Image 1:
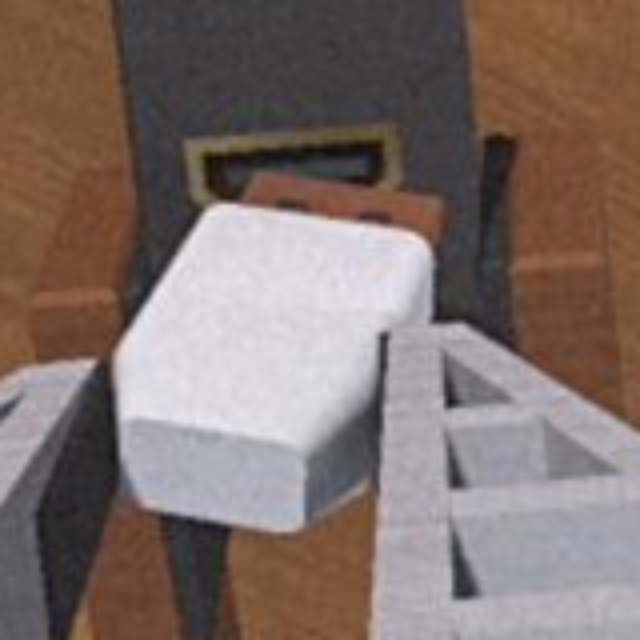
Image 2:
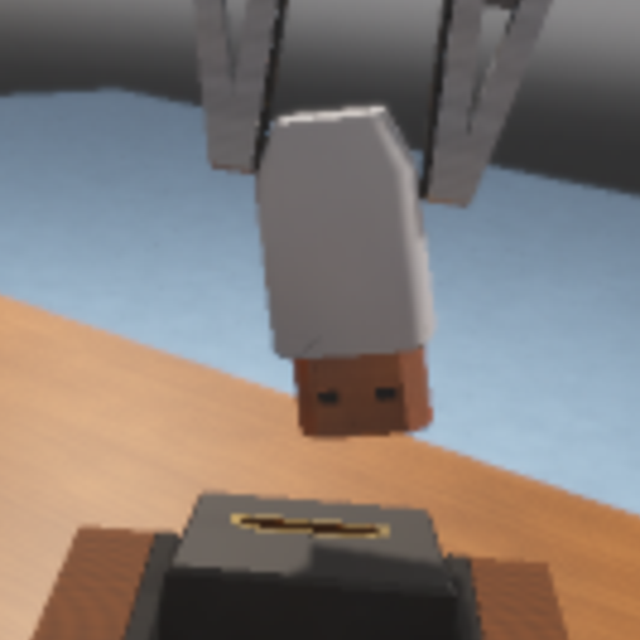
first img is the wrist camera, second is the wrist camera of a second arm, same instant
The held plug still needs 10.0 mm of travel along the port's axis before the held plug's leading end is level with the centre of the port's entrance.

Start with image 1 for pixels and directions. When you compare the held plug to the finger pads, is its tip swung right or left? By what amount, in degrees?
15° right
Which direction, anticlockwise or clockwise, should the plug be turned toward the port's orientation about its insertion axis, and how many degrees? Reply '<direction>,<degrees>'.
anticlockwise,10
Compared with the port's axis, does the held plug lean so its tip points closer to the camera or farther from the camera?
Closer
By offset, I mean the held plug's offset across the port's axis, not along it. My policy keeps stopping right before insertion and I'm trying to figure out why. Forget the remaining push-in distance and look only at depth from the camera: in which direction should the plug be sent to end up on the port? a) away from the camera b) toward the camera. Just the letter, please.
a
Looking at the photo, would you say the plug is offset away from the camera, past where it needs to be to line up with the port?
No
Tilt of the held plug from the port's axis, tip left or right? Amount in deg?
6° right
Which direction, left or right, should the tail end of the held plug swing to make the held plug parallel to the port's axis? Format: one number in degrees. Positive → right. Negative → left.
6
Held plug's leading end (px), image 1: x=348, y=209
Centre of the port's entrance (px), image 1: x=294, y=176
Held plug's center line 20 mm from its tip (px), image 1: x=272, y=356
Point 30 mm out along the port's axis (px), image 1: x=241, y=319
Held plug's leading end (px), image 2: x=365, y=430
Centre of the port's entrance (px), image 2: x=310, y=527
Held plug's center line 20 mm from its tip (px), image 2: x=343, y=240
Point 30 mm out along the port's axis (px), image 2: x=328, y=232
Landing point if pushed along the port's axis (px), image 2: x=360, y=530
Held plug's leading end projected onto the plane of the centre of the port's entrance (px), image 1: x=360, y=168
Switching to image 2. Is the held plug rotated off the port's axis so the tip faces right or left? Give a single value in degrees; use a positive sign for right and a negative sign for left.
10
